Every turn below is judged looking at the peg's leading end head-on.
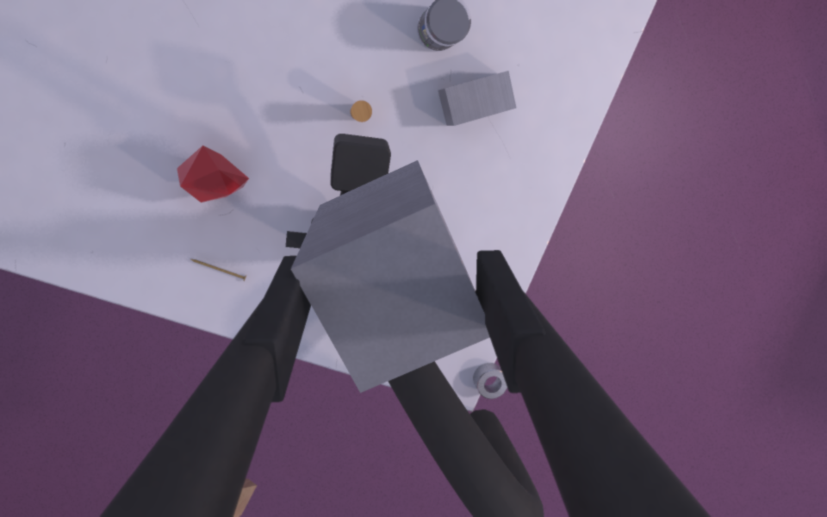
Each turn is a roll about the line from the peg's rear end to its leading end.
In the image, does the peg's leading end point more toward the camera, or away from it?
away
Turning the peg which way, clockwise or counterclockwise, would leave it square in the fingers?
counterclockwise
